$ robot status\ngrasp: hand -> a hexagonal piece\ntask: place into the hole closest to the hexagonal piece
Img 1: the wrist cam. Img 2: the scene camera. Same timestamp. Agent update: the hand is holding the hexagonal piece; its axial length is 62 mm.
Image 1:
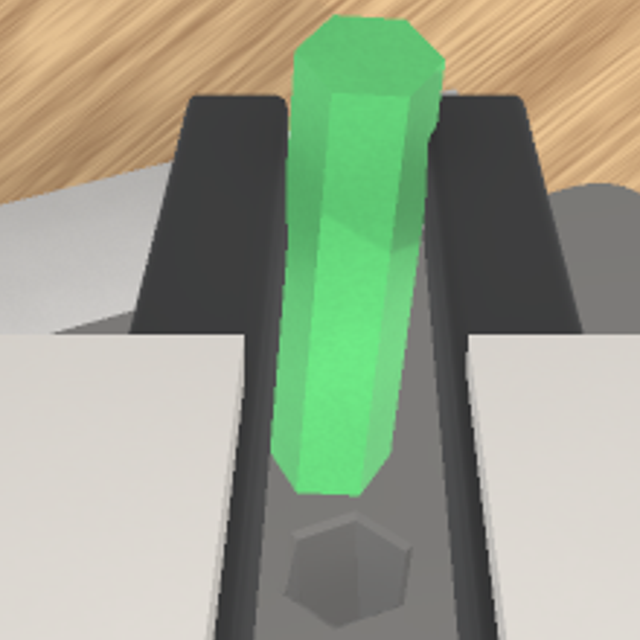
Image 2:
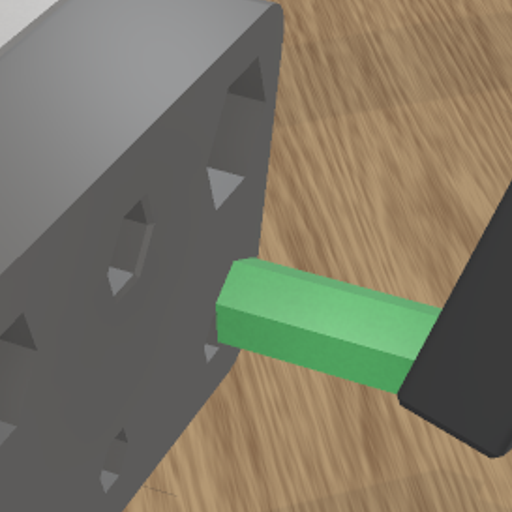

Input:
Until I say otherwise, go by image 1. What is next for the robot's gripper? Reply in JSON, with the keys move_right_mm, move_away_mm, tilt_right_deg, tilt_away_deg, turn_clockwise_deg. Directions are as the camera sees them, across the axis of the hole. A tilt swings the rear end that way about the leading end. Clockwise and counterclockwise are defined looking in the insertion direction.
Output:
{"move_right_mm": 1.5, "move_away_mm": -3.6, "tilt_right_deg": -6, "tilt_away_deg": 2, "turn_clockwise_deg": -22}
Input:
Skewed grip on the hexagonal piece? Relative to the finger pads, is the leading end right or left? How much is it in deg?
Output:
Left, 5°
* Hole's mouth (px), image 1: [346, 567]
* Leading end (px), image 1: [328, 450]
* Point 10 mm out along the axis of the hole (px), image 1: [343, 518]
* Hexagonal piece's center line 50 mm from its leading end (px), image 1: [360, 147]
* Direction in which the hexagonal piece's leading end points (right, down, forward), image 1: [-0.08, 0.79, 0.61]
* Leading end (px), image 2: [235, 299]
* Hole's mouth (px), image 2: [131, 248]
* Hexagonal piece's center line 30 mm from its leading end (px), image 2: [408, 348]
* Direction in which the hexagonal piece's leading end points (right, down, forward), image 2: [-0.84, -0.23, 0.49]
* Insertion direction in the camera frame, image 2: [-0.88, -0.26, 0.39]
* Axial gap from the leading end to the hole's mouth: 18.7 mm
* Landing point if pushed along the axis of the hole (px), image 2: [130, 268]
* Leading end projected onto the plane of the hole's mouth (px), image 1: [333, 546]
